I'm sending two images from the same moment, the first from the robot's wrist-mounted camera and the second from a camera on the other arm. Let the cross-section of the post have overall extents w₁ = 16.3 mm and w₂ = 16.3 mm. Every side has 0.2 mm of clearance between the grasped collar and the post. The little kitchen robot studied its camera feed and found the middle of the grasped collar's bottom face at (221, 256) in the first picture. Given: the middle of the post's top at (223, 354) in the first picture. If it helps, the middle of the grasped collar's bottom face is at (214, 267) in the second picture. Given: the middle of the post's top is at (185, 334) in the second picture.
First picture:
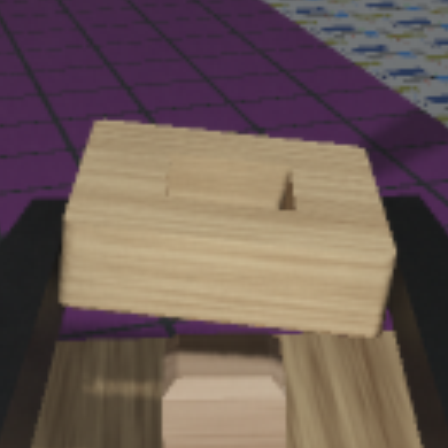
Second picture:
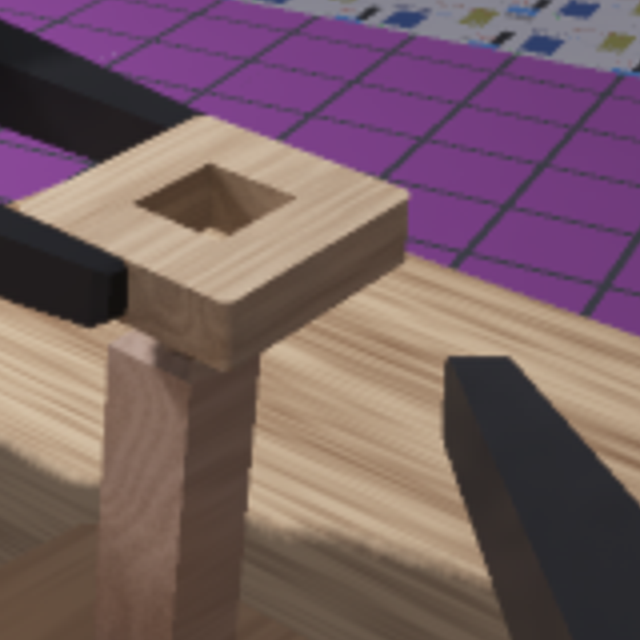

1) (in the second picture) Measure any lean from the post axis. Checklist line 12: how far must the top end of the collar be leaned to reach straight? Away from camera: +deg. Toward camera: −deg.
6°
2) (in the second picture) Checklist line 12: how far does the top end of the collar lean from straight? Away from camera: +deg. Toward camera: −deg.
-6°
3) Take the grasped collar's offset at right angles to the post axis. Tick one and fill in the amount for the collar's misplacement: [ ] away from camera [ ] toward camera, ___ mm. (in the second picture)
Toward camera, 2.8 mm
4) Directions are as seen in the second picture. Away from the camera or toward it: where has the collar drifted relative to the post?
Toward it
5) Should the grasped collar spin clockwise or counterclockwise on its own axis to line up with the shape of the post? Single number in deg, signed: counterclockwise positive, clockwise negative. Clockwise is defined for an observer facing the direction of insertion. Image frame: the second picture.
+1
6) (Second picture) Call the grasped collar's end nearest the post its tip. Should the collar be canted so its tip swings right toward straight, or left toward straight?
Left
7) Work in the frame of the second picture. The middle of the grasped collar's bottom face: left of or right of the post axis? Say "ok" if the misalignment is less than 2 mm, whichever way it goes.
right
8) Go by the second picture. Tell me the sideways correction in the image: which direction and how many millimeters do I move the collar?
Left, 3.6 mm
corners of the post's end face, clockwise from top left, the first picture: (178, 333), (266, 332), (270, 377), (176, 378)
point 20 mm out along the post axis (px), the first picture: (221, 219)
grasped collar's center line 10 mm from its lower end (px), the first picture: (229, 188)
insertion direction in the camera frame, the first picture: [0.02, 0.94, 0.33]
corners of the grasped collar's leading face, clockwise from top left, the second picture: (19, 274), (204, 176), (411, 260), (227, 376)
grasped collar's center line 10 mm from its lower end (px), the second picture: (214, 207)
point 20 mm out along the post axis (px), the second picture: (194, 211)
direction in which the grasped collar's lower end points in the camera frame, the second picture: [0.04, 0.86, 0.51]
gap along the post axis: 12.7 mm
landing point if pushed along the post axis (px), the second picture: (209, 345)
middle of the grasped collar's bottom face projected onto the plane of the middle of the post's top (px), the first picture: (222, 338)
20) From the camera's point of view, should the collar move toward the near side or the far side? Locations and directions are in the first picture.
Toward the near side.
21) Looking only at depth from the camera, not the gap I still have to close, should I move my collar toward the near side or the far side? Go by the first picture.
Toward the near side.
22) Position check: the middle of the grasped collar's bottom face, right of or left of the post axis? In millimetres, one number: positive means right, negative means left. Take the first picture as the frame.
-0.1
